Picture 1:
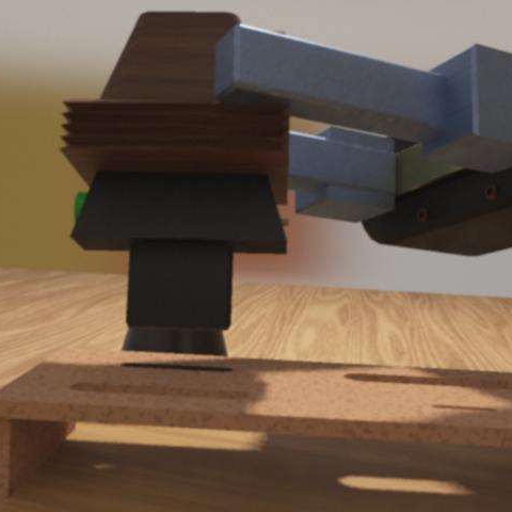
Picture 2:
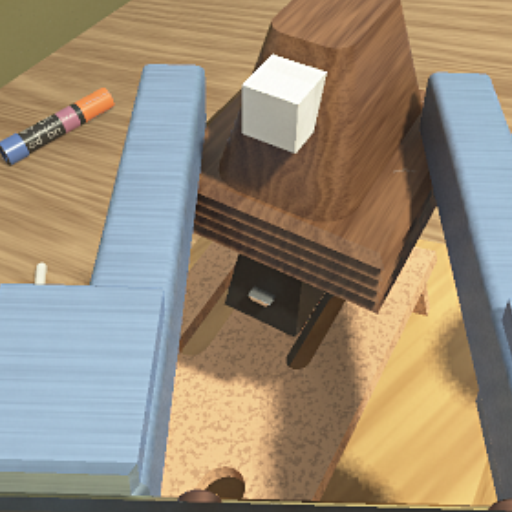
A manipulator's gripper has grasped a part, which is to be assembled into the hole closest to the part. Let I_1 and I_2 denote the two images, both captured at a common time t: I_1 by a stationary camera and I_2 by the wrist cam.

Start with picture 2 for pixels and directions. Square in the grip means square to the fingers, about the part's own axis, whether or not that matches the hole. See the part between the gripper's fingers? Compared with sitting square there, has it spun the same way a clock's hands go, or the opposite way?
It has spun the same way as a clock's hands, by 28°.
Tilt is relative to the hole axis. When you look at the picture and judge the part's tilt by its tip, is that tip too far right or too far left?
The tip is too far left.
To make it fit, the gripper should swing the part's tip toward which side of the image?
Right
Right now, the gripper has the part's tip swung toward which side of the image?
Left
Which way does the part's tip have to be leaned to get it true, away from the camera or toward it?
Toward
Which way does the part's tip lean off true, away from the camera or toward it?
Away
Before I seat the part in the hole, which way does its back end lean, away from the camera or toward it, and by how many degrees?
Toward the camera, by 8 degrees.
